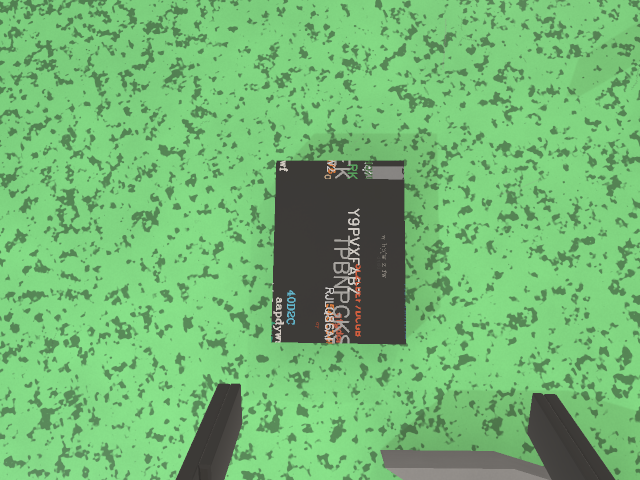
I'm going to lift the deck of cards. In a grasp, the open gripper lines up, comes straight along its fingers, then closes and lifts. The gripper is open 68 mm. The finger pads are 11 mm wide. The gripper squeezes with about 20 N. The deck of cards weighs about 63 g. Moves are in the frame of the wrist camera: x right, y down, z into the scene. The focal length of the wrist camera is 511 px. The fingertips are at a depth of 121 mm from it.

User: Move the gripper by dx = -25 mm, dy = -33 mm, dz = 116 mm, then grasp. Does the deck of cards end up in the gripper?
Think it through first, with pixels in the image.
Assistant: Open fingertips: (226, 252) and (372, 255)
Their height above the table: 7 mm
Way in: a finger hits the deck of cards at (377, 275).
Answer: No.

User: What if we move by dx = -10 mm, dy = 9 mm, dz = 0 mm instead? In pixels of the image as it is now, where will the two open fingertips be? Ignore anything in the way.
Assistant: (201, 442) and (487, 453)

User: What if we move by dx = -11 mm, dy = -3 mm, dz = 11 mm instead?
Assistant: (207, 377) and (468, 386)

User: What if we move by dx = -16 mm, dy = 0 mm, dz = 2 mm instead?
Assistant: (179, 400) and (459, 409)

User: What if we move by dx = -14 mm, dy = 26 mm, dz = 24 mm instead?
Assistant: (205, 468) and (444, 478)

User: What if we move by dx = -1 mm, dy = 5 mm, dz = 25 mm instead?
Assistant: (252, 391) and (489, 399)

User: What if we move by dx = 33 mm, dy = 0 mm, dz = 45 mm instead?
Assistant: (362, 359) and (573, 365)

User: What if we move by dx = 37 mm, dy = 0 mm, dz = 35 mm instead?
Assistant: (379, 368) and (604, 375)
